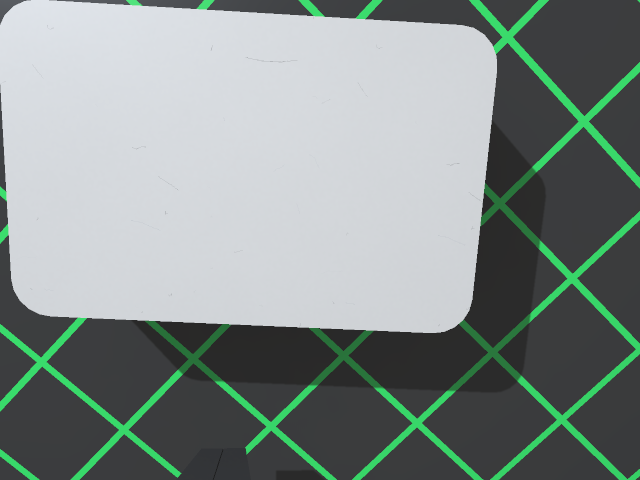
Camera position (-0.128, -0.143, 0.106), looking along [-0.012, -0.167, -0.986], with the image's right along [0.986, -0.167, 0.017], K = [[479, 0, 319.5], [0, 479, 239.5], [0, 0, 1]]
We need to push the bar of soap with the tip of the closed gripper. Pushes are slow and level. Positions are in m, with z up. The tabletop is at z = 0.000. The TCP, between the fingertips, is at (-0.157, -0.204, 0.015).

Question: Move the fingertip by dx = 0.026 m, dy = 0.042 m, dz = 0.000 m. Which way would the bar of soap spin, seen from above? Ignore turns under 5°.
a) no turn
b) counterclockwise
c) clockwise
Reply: b

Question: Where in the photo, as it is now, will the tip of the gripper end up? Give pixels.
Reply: (317, 258)

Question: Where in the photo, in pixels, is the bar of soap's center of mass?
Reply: (255, 174)

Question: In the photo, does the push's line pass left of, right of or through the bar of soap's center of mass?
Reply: Right of it
